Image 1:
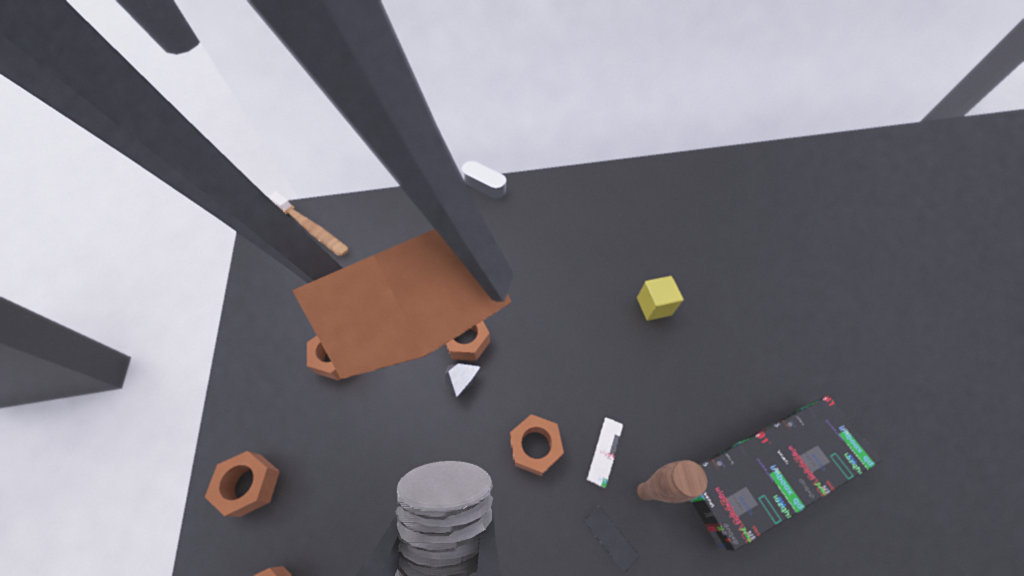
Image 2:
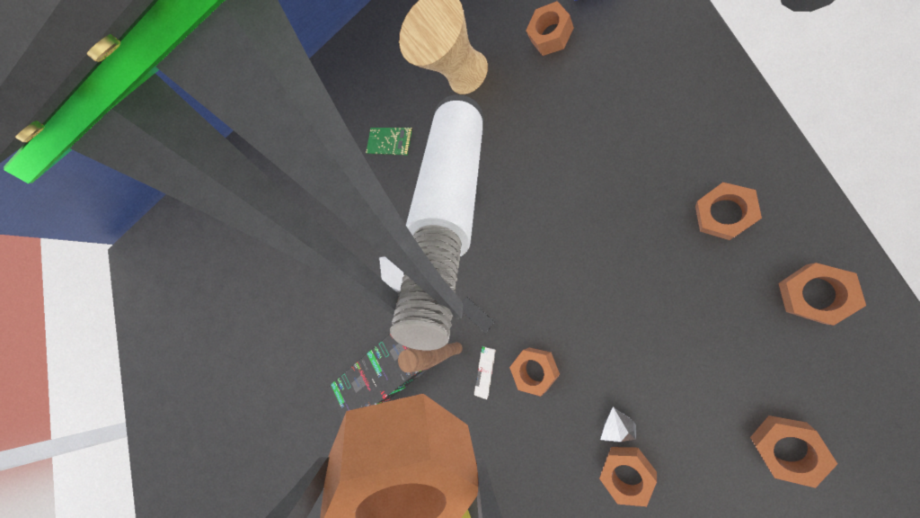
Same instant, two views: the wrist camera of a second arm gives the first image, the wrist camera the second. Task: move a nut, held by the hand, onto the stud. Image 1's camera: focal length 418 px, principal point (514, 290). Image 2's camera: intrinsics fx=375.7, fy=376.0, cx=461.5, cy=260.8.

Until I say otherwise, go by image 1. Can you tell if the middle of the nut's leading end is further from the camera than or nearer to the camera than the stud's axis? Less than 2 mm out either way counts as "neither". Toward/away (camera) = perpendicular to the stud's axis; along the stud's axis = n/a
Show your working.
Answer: Image 1: leading end at (430, 327), stud at (445, 480)
Image 2: leading end at (398, 440), stud at (419, 337)
Let g be the gap along the axis, d the offset away from image 1's camera, and s the offset to the right in image 1
s ≈ -3.7 mm
In image 1 it looks 32.8 mm out along the axis: 0.9 g + 0.44 d + 0.01 s = 32.8
In image 2 it looks -0.6 mm across the axis (right is positive): 0.75 d - 0.66 s = -0.6
Solving: g = 38.5 mm, d = -4.1 mm
Answer: nearer

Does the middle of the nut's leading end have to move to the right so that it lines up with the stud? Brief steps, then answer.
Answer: Leading end at (430, 327), stud at (445, 480)
Gap along the axis ≈ 38.5 mm
Pushed straight on, it lands at (429, 489)
Its miss has a component of 15.7 px to the left
Scale that way ≈ 4.2 px/mm
Offset = 15.7 / 4.2 = 3.7 mm
Answer: yes

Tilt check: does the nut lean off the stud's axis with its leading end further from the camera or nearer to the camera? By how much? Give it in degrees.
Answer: 6 degrees further

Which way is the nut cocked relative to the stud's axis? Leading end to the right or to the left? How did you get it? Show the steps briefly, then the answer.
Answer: Leading end at (430, 327)
20 mm back along its center line: (392, 249)
If it were straight, that would be at (431, 242)
The difference has a component of 38.0 px to the left
At about 4.49 px/mm, that's 38.0 / 4.49 = 8.5 mm
Its tail end leans asin(8.5 / 20) = 25° that way, so its leading end points to the right
Answer: right
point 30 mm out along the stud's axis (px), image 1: (446, 360)
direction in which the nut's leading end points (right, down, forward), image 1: [0.39, 0.90, 0.20]
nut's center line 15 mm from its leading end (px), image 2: (400, 489)
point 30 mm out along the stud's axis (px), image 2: (404, 417)
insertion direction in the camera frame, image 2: [0.09, -0.78, 0.62]
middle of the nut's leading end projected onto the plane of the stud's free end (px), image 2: (419, 331)

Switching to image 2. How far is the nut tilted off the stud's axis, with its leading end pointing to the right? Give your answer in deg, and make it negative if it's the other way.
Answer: -12

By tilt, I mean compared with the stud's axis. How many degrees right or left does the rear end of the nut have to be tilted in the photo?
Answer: 12° left.

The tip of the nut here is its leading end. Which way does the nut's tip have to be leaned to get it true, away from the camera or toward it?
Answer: Toward

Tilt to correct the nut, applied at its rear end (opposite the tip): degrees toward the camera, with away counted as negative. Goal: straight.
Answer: -23°
